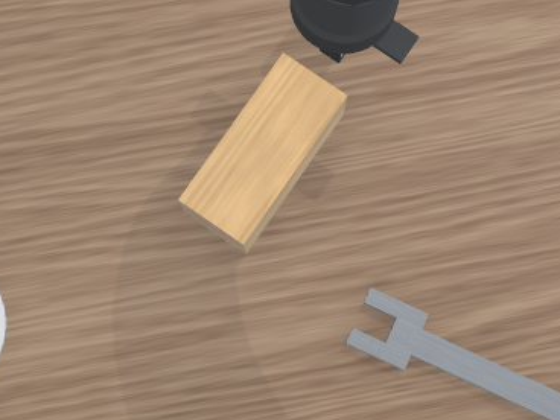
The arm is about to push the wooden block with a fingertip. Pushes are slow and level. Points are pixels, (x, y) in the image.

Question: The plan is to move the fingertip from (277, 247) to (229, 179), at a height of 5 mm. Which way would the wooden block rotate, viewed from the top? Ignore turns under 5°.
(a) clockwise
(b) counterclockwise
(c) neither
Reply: a
